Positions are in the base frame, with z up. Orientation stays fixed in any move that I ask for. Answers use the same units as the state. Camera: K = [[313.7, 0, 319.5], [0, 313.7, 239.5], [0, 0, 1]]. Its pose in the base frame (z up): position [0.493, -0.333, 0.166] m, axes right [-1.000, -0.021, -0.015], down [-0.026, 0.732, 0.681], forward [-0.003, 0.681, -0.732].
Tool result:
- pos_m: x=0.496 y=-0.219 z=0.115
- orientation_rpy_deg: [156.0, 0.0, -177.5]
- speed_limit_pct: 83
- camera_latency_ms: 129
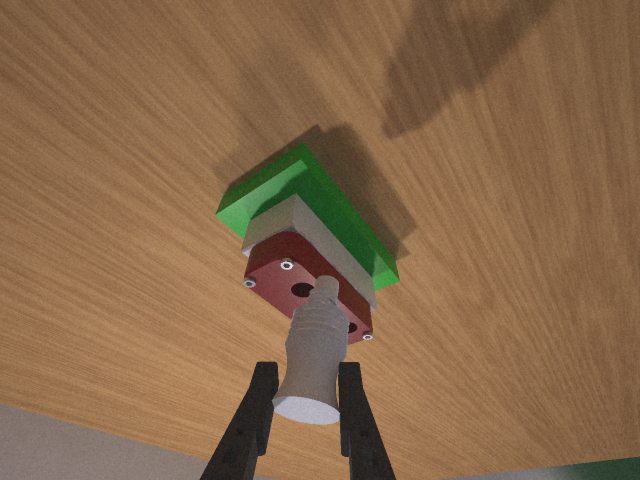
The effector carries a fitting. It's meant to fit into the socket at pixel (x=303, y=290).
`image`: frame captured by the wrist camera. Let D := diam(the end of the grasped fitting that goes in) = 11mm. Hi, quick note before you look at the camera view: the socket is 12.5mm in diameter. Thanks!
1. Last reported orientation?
[156.0, 0.0, -177.5]
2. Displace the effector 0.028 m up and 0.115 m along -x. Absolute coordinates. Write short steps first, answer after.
Now at x=0.496 y=-0.219 z=0.115
Move by x=-0.115 y=0.000 z=0.028
x: 0.496 - 0.115 = 0.381
y: -0.219 + 0.000 = -0.219
z: 0.115 + 0.028 = 0.143
Answer: x=0.381 y=-0.219 z=0.143
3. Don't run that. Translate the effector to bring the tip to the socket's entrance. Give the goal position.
x=0.508 y=-0.202 z=0.106
